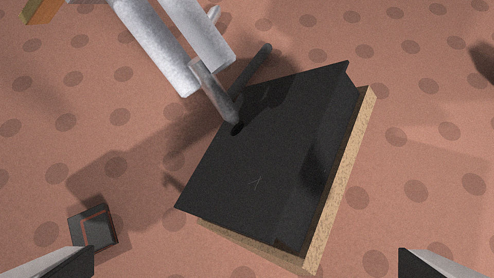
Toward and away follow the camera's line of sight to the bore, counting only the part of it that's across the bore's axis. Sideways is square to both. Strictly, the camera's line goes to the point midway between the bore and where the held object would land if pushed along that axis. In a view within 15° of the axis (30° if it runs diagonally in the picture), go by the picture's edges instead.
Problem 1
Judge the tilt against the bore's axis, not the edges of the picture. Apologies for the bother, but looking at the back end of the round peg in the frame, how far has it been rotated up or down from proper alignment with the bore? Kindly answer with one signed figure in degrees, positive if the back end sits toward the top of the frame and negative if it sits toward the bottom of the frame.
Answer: +12°
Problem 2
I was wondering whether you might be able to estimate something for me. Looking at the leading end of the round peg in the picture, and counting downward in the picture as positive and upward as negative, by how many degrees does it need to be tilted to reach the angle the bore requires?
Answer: -12°
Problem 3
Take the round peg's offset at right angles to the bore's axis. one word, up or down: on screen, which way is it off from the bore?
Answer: up
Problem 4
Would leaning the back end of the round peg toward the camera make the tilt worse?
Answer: Yes
